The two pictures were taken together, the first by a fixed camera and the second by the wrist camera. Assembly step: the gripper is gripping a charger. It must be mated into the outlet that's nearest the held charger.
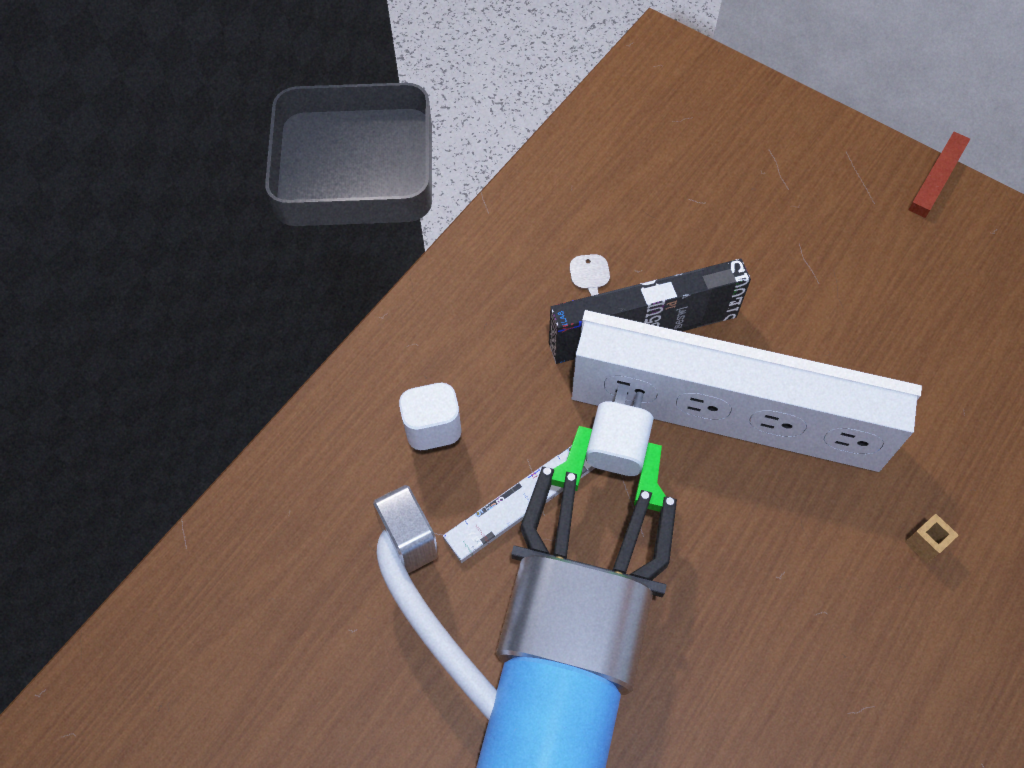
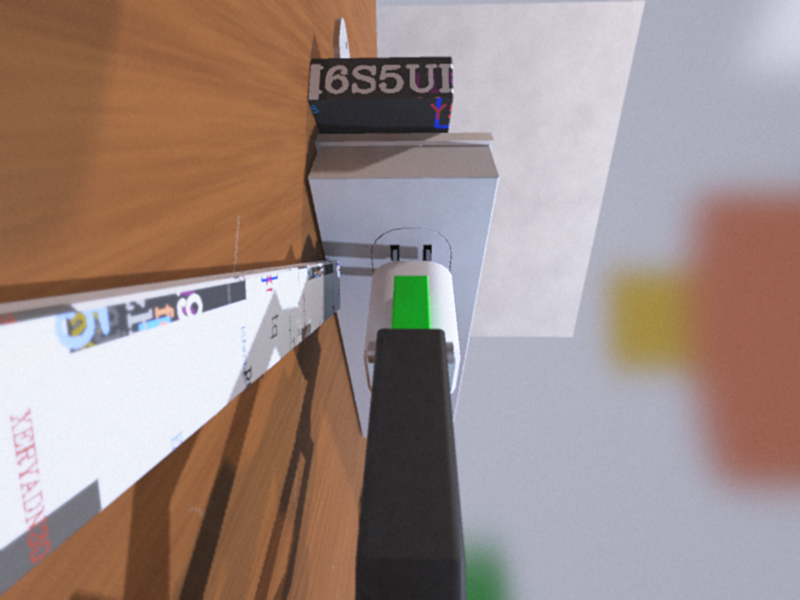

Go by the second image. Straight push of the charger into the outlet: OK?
Yes. It's lined up and straight, so guide it straight in.
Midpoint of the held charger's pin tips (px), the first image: [630, 390]
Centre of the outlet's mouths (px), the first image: [630, 389]
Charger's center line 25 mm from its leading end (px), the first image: [622, 425]
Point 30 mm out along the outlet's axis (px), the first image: [620, 431]
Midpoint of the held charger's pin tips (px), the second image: [411, 265]
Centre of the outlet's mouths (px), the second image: [411, 262]
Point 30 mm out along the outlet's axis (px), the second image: [410, 319]
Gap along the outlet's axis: 0.0011 m
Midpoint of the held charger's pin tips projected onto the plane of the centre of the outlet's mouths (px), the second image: [411, 263]
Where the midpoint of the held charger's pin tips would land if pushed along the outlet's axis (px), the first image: [631, 389]
